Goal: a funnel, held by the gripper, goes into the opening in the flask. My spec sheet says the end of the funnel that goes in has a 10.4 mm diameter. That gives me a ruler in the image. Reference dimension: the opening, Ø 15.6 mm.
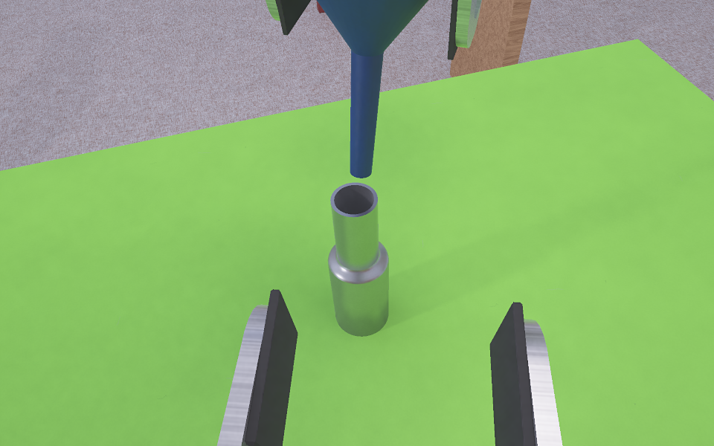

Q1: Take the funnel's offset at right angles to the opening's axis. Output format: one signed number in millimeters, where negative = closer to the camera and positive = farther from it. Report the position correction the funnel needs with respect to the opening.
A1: -4
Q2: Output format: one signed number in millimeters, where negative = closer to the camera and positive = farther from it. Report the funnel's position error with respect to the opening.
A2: 4
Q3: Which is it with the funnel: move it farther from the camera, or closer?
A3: Move it closer to the camera, 4 mm.
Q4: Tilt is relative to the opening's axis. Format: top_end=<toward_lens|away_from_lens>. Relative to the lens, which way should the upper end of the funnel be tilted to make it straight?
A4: top_end=toward_lens
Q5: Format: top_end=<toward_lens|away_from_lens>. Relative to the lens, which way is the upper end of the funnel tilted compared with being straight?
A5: top_end=away_from_lens
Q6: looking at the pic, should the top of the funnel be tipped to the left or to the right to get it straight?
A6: left
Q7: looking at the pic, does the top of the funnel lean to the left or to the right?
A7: right
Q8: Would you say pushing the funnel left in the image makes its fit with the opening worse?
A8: No
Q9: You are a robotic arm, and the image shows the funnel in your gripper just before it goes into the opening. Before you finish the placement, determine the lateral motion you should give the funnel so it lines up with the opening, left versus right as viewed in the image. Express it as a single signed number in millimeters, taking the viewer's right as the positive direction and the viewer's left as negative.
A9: -3 mm
